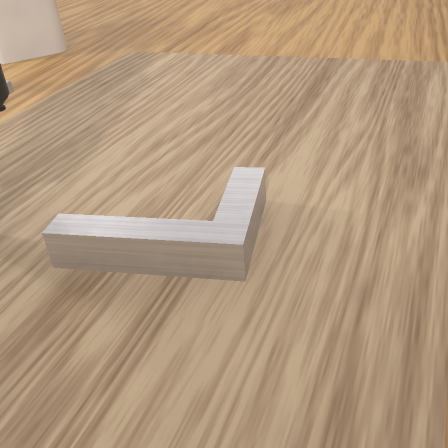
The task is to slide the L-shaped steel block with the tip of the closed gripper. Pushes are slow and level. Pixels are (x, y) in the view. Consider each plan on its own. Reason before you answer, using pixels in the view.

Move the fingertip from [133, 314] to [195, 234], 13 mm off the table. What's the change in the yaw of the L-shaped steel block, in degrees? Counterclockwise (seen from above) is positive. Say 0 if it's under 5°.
Center of mass: [183, 232]
Looking along the push, its line passes 8 mm right of the center of mass.
Pushing on the right turns it counterclockwise.
Answer: 8

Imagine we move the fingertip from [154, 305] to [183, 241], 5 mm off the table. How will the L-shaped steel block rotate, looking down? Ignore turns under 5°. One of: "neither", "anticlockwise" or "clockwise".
Center of mass: [183, 232]
Looking along the push, its line passes 1 mm left of the center of mass.
That leaves almost no lever to turn it.
Answer: neither

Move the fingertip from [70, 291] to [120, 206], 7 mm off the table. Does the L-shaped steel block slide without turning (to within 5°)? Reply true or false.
Center of mass: [183, 232]
Looking along the push, its line passes 36 mm left of the center of mass.
Pushing on the left turns it clockwise.
Answer: false

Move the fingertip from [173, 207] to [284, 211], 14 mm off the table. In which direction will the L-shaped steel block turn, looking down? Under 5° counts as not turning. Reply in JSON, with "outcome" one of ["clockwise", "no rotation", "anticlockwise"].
Center of mass: [183, 232]
Looking along the push, its line passes 13 mm left of the center of mass.
Pushing on the left turns it clockwise.
Answer: {"outcome": "clockwise"}

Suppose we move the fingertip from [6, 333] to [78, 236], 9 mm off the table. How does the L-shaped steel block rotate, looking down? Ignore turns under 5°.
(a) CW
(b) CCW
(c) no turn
Center of mass: [183, 232]
Looking along the push, its line passes 45 mm left of the center of mass.
Pushing on the left turns it clockwise.
Answer: a

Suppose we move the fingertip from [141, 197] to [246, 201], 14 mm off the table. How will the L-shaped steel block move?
Center of mass: [183, 232]
Looking along the push, its line passes 20 mm left of the center of mass.
Pushing on the left turns it clockwise.
Answer: It slides, and turns clockwise by about 10° (seen from above).
